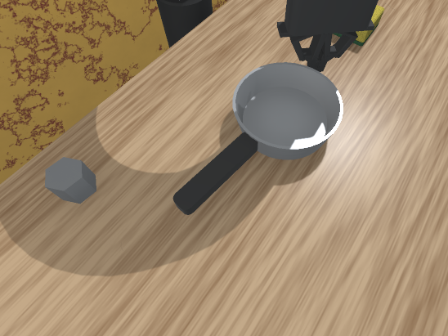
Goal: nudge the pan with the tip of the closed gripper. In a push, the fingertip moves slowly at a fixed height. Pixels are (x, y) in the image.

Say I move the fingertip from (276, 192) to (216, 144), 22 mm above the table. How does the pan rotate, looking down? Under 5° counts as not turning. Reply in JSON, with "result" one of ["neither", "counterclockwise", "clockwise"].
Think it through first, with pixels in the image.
In the image, it goes mostly left.
The center of mass is at (281, 118).
The push's line passes below the center of mass.
Pushing left, below the center of mass, turns it clockwise.
Answer: {"result": "clockwise"}
